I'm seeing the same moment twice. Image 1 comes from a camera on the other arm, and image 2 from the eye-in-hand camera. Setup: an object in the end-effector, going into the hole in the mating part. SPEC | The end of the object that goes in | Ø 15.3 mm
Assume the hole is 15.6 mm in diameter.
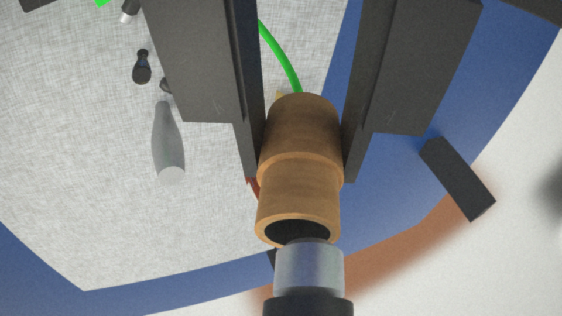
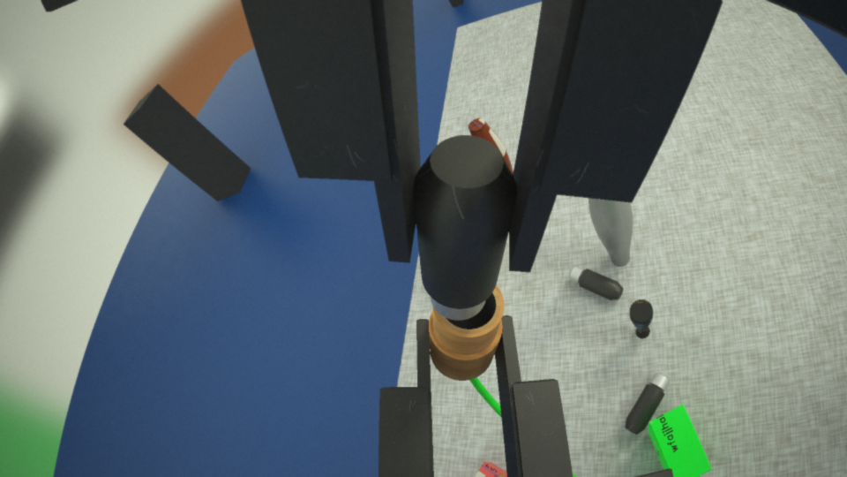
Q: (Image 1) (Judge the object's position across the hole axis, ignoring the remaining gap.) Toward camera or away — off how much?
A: 1 mm away from the camera.
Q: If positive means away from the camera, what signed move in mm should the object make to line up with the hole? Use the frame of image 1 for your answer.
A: -1 mm
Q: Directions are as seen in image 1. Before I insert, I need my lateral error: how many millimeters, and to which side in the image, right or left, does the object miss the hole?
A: 3 mm, right
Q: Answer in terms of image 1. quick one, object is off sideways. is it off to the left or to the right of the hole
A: to the right
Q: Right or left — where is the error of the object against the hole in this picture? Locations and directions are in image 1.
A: Right
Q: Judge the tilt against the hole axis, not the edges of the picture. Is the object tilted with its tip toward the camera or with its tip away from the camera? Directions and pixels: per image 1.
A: It's tilted 2° with its tip away from the camera.
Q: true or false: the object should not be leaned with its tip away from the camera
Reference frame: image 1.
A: true
